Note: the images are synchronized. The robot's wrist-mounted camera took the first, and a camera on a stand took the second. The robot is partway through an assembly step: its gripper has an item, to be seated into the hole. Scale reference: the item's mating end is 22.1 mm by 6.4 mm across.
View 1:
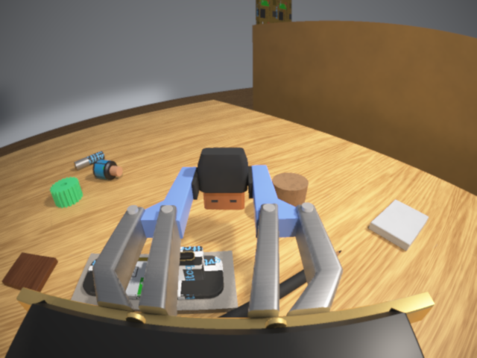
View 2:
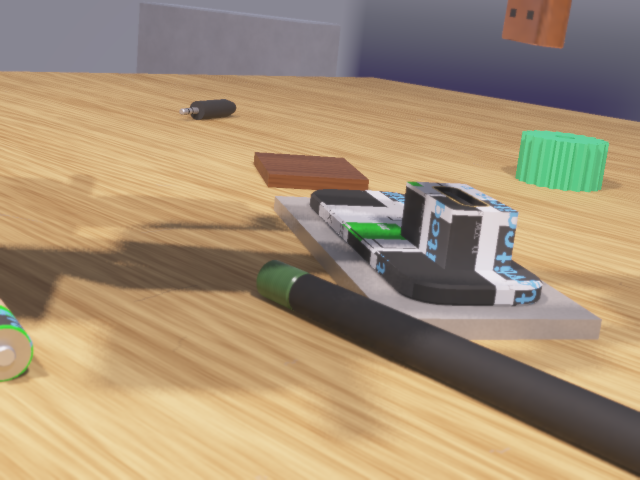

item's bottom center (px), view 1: (224, 206)
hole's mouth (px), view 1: (177, 256)
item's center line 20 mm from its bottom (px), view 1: (223, 174)
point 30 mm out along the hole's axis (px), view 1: (168, 220)
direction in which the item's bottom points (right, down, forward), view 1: [0.00, 0.89, 0.46]
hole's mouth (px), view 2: (459, 196)
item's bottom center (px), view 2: (531, 43)
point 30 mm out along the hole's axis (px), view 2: (475, 78)
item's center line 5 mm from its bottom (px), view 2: (535, 19)
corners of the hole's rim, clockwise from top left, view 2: (430, 186), (455, 187), (490, 206), (464, 205)
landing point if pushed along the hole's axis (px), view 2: (502, 228)
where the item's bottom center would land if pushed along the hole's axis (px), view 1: (227, 257)
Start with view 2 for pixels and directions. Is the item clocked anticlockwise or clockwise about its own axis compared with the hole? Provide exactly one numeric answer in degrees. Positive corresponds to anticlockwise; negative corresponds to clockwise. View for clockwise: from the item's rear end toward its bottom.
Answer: -5.4
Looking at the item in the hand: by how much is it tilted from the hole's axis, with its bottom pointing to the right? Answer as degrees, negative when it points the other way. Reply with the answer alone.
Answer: -1.4
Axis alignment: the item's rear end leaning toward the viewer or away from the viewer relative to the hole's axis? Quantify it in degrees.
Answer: 0.5° toward
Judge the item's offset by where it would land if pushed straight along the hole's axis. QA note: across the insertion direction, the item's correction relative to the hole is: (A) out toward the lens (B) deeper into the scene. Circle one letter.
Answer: B
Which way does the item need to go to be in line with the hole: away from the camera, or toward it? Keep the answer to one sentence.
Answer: It needs to go away from the camera.
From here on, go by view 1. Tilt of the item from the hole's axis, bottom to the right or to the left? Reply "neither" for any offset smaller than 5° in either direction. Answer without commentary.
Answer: neither
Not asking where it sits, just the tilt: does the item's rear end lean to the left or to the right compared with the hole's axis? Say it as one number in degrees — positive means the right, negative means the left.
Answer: 1.2
